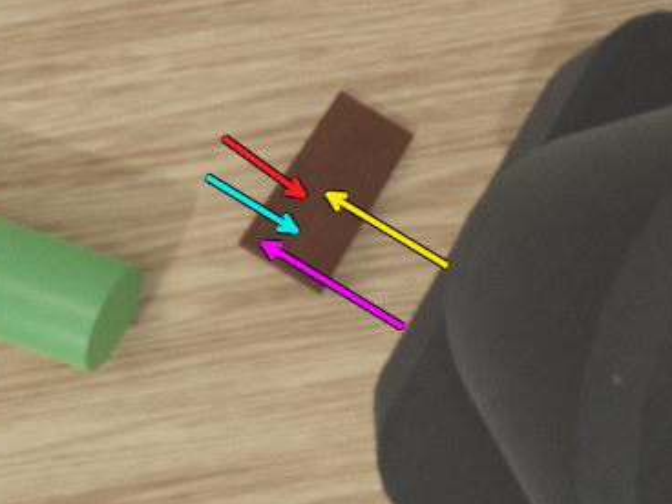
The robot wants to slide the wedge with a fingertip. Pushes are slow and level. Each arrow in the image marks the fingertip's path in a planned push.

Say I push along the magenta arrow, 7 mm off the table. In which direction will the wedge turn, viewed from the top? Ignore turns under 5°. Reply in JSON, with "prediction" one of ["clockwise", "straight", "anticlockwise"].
{"prediction": "clockwise"}
